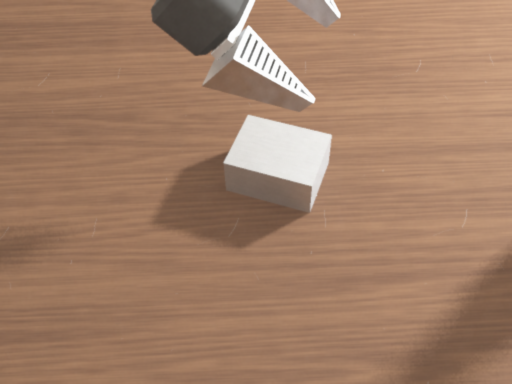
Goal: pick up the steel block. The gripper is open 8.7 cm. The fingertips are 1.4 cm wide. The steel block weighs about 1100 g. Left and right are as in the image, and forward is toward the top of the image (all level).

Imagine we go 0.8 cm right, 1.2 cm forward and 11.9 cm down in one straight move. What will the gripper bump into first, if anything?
The steel block
